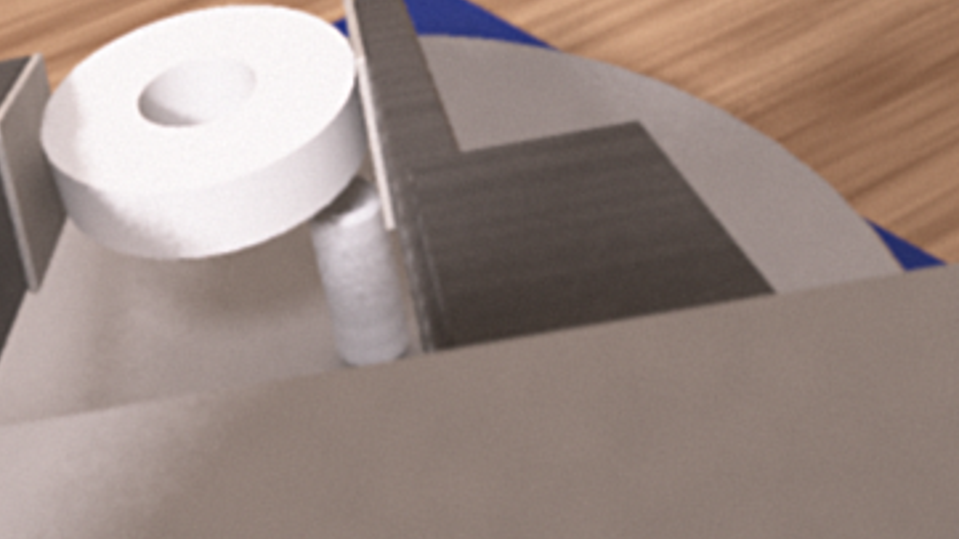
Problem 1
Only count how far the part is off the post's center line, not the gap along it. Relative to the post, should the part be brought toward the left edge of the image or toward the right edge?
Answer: It should be brought toward the right edge.
